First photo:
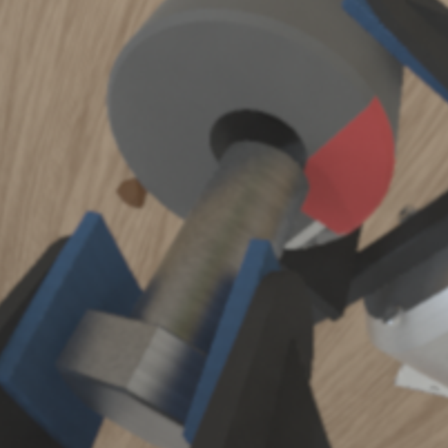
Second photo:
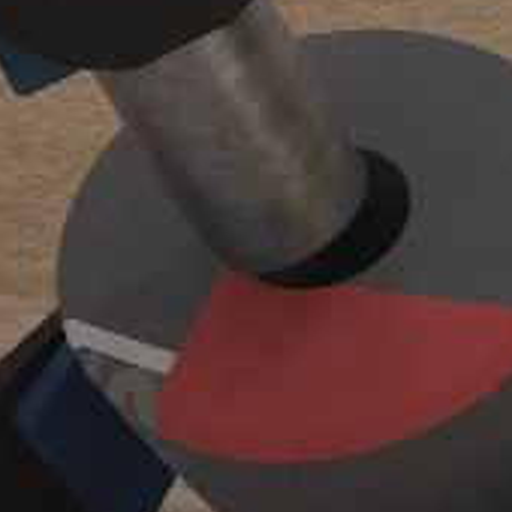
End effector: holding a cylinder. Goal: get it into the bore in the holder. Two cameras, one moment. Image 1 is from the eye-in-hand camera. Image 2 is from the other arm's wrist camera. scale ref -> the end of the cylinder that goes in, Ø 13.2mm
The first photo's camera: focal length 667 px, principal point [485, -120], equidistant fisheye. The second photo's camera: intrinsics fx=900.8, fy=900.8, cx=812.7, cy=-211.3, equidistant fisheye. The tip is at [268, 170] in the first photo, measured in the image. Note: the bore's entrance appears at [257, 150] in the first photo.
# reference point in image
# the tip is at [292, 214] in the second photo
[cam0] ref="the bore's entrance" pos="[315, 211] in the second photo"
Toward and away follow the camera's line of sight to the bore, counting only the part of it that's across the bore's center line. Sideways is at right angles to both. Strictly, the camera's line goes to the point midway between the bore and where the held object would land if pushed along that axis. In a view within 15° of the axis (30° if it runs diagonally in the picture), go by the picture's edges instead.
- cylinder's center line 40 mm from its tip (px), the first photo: [147, 409]
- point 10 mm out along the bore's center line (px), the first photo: [240, 194]
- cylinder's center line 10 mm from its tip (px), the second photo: [219, 100]
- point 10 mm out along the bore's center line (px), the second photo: [270, 107]
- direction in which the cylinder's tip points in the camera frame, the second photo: [0.22, 0.92, 0.32]
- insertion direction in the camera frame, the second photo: [0.00, 0.93, 0.36]
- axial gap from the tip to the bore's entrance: 2 mm
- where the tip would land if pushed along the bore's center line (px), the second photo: [303, 236]
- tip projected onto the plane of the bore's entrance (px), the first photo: [271, 160]
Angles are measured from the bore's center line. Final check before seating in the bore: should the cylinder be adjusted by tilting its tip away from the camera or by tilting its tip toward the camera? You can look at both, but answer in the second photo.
It should be adjusted by tilting its tip 10° away from the camera.
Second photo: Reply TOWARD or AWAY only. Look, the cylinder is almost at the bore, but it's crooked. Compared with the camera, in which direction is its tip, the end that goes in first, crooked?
TOWARD
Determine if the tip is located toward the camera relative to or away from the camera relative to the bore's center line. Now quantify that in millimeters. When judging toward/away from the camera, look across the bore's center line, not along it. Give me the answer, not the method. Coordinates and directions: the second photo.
toward, 2 mm
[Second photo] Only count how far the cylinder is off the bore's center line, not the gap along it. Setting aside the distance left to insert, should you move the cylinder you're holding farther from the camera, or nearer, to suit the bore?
Farther
